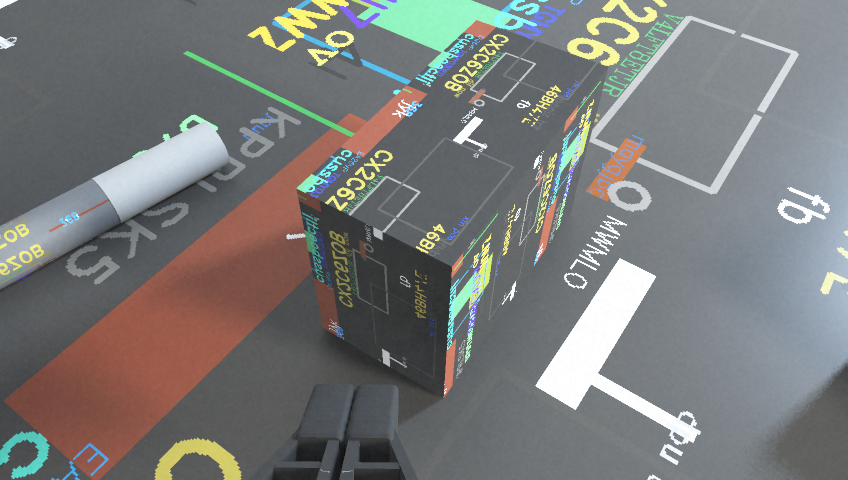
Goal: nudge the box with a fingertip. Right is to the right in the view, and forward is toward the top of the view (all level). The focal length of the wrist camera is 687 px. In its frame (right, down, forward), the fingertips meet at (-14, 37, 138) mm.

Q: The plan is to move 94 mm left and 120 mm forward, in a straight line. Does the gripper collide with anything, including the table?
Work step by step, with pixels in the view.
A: Path of the gripper's tip: (356, 423) to (80, 64)
Height above the table: 37 mm to 37 mm
Nothing is in the way.
Answer: No

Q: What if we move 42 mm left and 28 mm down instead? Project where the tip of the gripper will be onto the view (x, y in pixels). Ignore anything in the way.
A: (182, 475)

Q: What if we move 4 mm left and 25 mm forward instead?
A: (343, 319)

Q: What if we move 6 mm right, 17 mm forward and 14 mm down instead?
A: (392, 383)

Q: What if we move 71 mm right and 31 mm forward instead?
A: (672, 300)

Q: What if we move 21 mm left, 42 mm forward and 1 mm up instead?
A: (278, 258)

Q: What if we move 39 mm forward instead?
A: (366, 270)

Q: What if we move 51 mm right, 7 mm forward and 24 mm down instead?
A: (583, 441)
